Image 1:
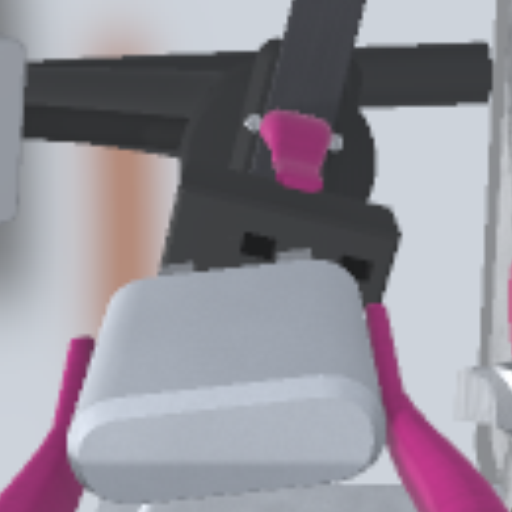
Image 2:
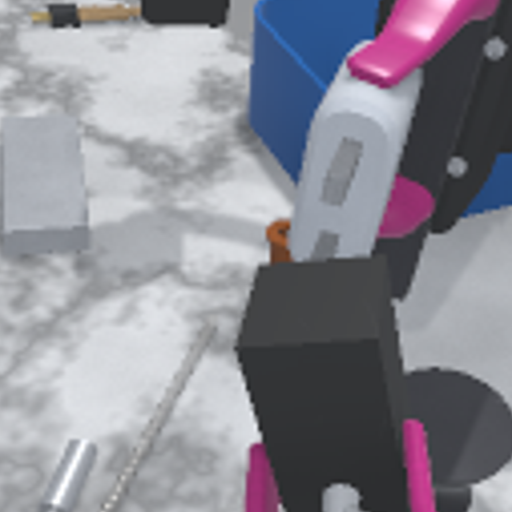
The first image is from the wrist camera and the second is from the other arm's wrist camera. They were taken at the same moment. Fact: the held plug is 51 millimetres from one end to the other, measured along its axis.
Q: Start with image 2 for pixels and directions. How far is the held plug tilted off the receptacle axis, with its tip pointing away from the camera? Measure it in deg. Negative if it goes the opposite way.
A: -1
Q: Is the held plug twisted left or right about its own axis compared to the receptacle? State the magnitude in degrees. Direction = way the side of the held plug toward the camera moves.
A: 21° right
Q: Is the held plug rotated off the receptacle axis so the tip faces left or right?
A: left
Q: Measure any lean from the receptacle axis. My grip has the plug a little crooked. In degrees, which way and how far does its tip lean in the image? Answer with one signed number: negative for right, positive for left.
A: 7°
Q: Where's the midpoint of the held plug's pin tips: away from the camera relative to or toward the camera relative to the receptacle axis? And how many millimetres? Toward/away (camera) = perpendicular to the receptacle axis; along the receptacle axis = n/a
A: 13.7 mm toward
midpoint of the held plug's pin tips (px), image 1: (236, 265)
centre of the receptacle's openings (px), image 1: (306, 257)
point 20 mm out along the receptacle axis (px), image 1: (309, 294)
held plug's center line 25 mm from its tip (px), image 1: (232, 340)
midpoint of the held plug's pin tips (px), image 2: (322, 240)
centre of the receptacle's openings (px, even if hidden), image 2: (352, 402)
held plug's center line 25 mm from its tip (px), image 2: (348, 177)
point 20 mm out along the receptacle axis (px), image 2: (360, 328)
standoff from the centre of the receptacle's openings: 27.4 mm
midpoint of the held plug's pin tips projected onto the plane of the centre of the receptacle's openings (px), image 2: (303, 333)
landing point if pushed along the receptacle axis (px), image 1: (242, 217)
